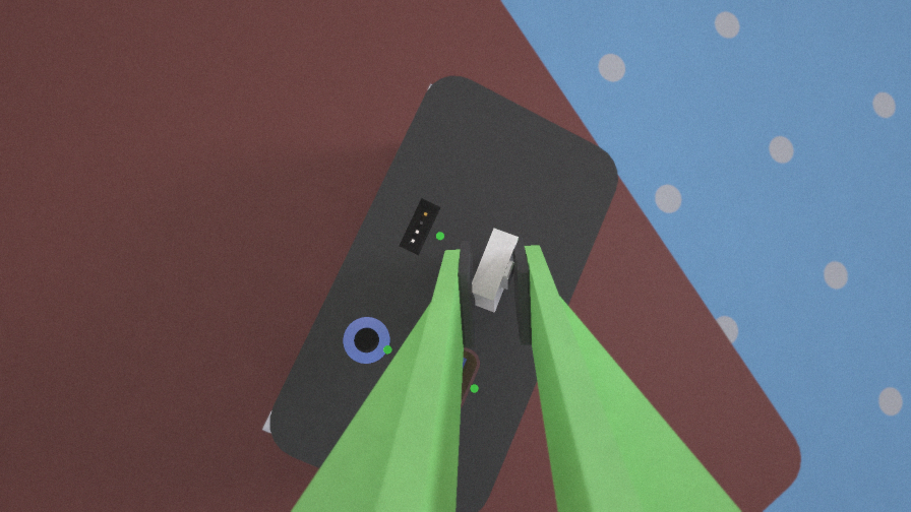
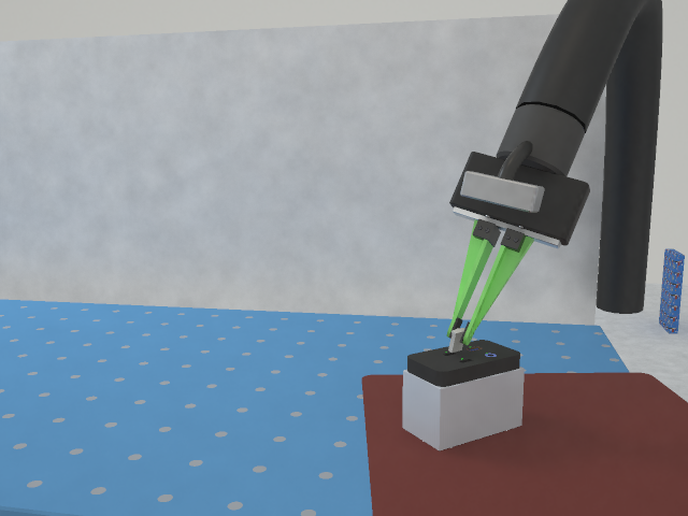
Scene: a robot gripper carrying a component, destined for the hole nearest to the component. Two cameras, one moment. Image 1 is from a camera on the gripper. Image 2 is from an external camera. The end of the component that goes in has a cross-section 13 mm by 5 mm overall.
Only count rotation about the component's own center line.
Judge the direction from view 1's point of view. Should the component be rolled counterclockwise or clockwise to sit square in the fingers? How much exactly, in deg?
counterclockwise, 24°
